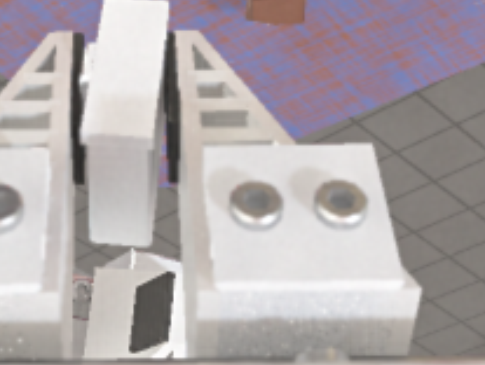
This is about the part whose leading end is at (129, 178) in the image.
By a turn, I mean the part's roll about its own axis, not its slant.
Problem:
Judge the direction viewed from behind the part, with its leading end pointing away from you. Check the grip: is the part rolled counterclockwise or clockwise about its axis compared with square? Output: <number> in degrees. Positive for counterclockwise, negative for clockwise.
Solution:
-7

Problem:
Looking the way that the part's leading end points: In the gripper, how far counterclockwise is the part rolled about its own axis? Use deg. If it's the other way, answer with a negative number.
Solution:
-7

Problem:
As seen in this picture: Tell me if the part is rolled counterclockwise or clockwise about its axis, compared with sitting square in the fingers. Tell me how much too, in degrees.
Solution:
Clockwise, 7°

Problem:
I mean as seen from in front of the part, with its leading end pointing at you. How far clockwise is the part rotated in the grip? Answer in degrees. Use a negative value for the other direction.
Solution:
-7
